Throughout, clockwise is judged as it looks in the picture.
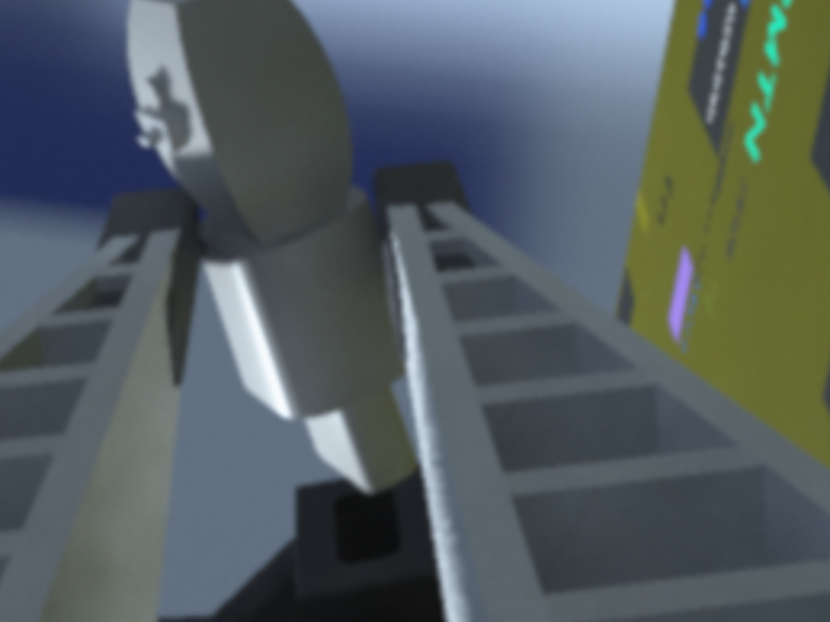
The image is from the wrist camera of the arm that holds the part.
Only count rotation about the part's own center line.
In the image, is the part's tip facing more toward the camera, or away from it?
away

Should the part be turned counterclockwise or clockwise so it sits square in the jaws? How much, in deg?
clockwise, 24°
